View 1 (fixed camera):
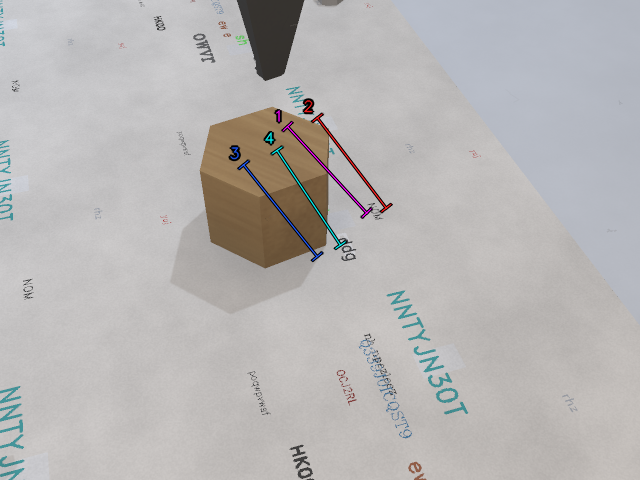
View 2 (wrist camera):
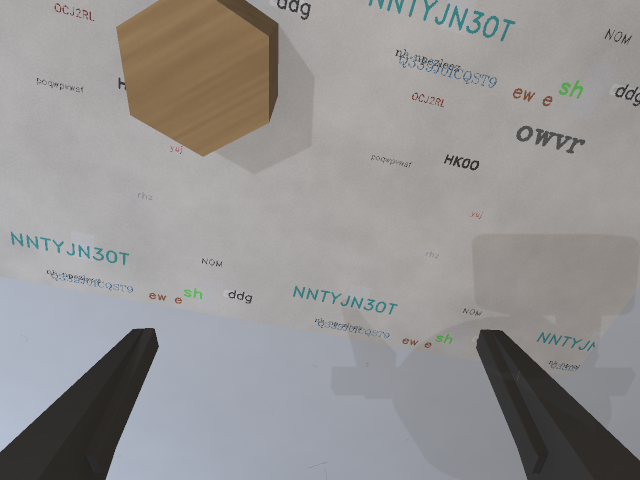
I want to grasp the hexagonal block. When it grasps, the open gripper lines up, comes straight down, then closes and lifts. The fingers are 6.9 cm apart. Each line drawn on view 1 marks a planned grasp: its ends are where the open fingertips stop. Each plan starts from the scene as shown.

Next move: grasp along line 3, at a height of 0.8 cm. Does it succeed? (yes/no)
yes

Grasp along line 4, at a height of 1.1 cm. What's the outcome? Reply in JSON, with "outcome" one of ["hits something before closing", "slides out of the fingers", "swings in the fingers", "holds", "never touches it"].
{"outcome": "holds"}
